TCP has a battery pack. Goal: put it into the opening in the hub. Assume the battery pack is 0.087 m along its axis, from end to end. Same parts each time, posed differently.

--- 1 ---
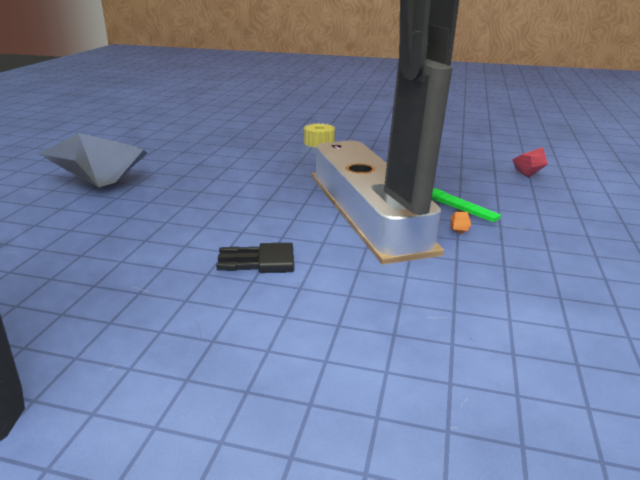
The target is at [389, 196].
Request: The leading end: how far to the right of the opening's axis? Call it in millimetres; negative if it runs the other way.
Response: 10.7
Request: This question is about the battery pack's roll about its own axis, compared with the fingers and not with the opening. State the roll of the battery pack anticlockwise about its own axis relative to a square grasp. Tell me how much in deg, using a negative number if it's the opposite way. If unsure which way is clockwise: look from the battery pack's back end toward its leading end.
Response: 0
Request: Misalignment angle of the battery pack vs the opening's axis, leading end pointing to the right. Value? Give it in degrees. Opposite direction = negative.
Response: -2
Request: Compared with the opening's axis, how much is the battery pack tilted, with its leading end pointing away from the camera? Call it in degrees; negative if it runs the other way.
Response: -1
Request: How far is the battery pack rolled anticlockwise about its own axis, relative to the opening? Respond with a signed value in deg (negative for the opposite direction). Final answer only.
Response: 6
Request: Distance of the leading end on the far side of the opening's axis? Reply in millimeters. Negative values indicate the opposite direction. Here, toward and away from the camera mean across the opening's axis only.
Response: -25.3
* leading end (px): [405, 201]

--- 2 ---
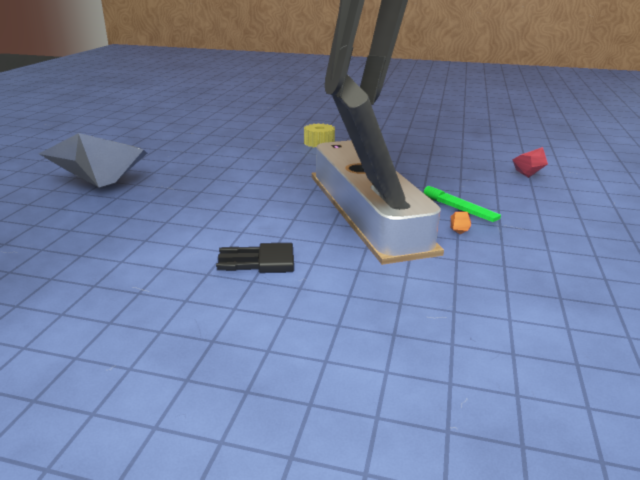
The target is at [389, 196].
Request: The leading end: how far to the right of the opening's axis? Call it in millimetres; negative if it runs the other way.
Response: -3.4
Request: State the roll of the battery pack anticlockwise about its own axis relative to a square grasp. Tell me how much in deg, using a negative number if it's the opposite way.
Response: 11
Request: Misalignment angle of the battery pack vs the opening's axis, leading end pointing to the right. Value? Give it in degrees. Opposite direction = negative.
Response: 18
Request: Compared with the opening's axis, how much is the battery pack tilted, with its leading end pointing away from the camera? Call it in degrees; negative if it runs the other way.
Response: 26
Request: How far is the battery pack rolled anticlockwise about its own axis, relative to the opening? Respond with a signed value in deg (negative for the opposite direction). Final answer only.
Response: 2
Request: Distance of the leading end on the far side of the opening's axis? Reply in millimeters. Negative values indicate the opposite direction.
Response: -0.7
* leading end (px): [385, 187]
